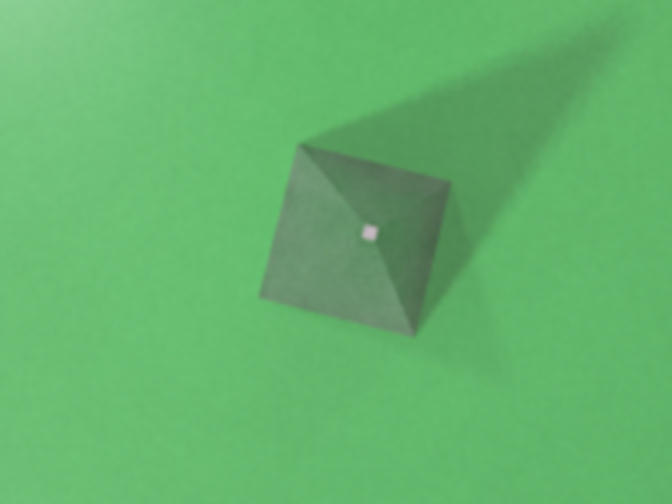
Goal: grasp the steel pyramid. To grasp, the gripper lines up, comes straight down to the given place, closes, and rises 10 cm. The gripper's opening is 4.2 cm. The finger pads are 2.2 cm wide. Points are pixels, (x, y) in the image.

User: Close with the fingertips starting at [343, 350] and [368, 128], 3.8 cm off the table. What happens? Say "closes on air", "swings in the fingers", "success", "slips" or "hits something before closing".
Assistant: success
